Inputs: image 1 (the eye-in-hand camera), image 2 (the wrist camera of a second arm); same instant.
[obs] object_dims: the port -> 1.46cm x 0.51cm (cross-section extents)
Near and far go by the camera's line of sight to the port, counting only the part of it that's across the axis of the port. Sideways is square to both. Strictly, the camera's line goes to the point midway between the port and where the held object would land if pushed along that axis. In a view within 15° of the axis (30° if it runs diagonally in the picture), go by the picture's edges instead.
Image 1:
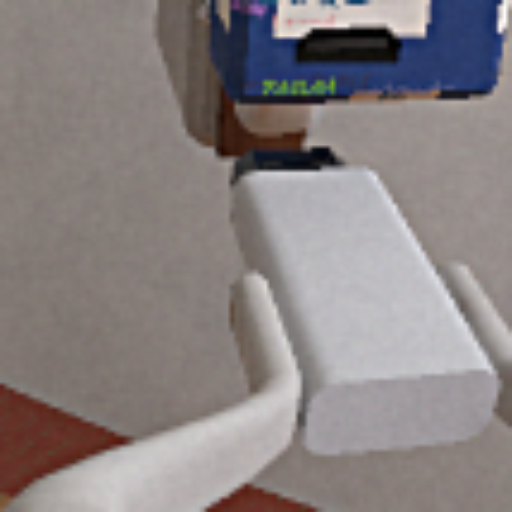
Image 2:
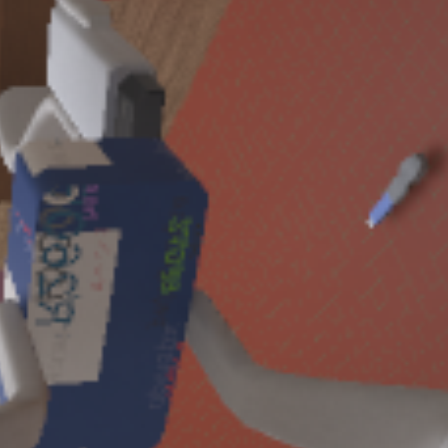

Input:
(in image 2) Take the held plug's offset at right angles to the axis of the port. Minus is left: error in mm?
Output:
14.9 mm

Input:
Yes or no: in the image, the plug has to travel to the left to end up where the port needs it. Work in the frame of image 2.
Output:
Yes

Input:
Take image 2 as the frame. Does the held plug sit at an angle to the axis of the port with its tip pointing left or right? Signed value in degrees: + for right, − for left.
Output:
-1
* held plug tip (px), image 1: (287, 164)
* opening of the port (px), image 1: (348, 45)
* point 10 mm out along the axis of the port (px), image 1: (371, 73)
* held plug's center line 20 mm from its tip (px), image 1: (327, 247)
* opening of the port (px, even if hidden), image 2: (86, 243)
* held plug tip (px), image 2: (146, 138)
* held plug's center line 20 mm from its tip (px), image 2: (109, 93)
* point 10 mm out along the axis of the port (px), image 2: (68, 211)
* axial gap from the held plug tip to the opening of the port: 11.9 mm
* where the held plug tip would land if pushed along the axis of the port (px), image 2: (174, 170)
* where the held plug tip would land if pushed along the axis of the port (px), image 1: (268, 124)
